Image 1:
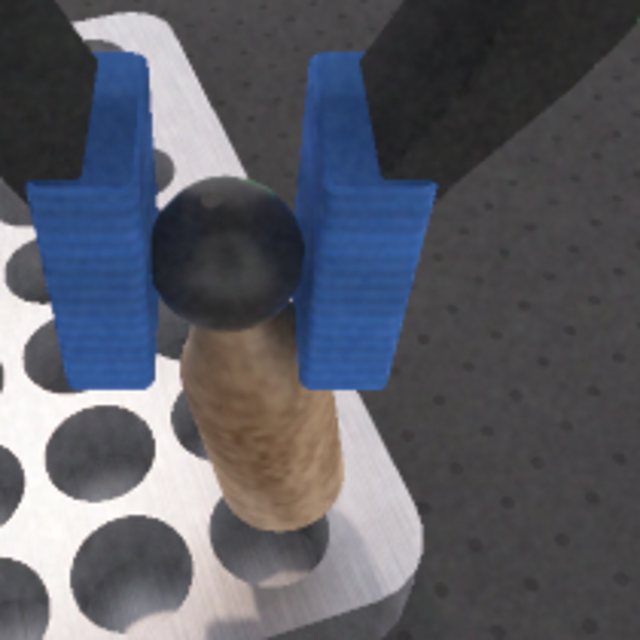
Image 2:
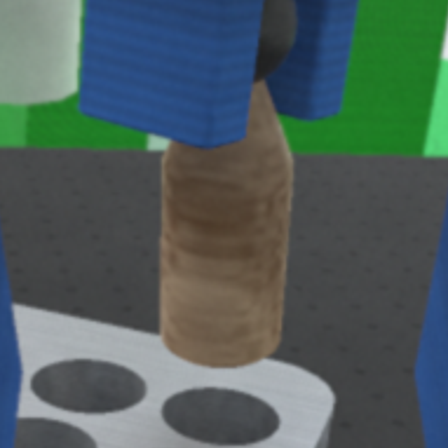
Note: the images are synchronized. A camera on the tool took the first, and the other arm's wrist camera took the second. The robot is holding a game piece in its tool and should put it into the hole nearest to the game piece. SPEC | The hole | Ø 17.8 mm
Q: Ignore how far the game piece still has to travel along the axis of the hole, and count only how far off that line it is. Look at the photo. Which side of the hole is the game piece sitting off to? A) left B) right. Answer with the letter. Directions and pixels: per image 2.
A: A

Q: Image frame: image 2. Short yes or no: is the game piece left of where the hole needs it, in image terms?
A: Yes

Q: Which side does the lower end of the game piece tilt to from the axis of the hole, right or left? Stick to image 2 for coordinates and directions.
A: Right

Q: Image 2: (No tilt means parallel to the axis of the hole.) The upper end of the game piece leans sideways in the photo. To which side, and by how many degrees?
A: Left, 3°

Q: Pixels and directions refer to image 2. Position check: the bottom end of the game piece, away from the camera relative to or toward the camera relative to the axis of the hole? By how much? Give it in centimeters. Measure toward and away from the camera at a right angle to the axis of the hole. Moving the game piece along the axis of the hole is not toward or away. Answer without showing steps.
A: Away, 0.29 cm

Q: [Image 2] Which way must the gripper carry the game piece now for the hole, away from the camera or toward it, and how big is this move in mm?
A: Toward the camera, 2.9 mm.

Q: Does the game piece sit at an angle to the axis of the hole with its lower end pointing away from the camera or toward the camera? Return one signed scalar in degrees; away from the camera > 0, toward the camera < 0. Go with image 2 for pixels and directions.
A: 7

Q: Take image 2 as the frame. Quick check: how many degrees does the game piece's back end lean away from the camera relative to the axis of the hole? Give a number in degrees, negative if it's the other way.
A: -7
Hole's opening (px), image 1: (269, 528)
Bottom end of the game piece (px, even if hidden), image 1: (281, 474)
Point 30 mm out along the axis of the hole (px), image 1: (270, 417)
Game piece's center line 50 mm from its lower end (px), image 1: (219, 228)
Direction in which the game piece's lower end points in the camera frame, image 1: [0.18, 0.62, 0.76]
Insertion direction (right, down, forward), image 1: [0.04, 0.64, 0.76]
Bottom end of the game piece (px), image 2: (220, 337)
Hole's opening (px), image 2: (220, 415)
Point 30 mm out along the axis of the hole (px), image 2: (243, 224)
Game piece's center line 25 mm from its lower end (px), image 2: (227, 179)
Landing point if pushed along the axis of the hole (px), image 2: (212, 405)
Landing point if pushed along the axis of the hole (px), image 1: (280, 511)
